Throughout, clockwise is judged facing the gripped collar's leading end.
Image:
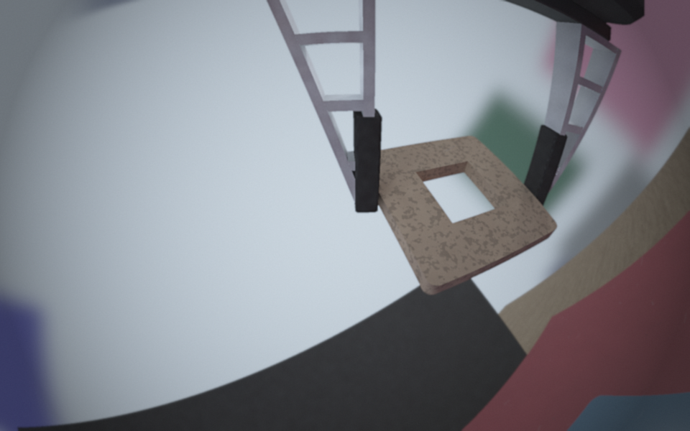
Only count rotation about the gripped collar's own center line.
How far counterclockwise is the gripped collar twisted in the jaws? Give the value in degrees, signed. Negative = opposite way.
-15
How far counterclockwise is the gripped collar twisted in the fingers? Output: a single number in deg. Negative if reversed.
-15
